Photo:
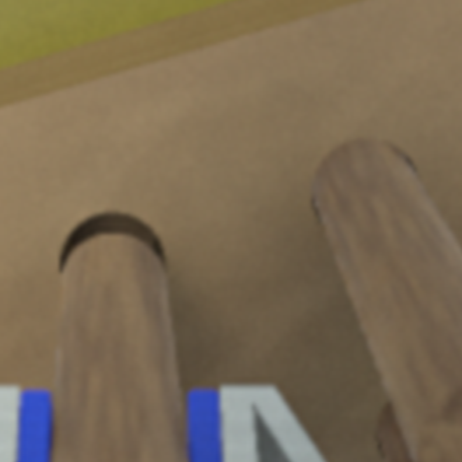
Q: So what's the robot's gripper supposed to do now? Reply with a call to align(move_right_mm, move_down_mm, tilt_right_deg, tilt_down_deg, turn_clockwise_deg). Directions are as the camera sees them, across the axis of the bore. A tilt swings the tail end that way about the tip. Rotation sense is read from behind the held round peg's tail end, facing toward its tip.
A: align(-0.1, 0.2, 0, 0, 0)
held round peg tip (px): (113, 285)
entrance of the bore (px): (112, 264)
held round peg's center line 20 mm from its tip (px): (115, 359)
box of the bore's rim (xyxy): [59, 212, 165, 315]
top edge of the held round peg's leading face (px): (113, 233)
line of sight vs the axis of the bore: 14°
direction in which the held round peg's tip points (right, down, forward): [-0.01, -0.32, 0.95]
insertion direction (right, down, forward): [0.00, -0.33, 0.94]

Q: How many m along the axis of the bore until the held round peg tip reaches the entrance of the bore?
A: Can't tell exactly when looking along the axis: roughly 0.0000 to 0.0160 m. A side view would settle it.
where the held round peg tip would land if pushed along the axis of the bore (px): (113, 261)
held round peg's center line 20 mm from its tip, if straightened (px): (113, 361)
